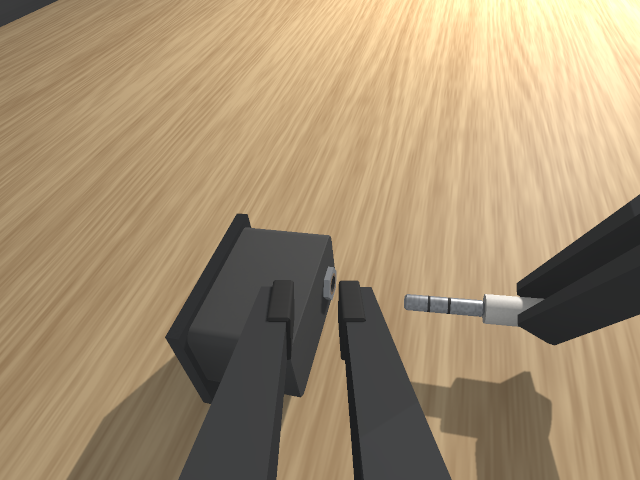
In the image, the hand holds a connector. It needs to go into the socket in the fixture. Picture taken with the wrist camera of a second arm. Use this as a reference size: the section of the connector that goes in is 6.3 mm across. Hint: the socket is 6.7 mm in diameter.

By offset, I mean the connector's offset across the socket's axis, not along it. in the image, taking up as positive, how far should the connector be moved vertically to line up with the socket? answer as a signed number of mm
+3.6 mm

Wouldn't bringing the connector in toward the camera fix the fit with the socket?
Yes

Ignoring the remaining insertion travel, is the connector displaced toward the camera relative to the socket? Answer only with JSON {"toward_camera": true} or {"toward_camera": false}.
{"toward_camera": false}

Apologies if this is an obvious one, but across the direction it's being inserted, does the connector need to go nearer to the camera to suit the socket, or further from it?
nearer

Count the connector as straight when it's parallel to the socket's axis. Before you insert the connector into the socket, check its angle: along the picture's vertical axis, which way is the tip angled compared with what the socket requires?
Down
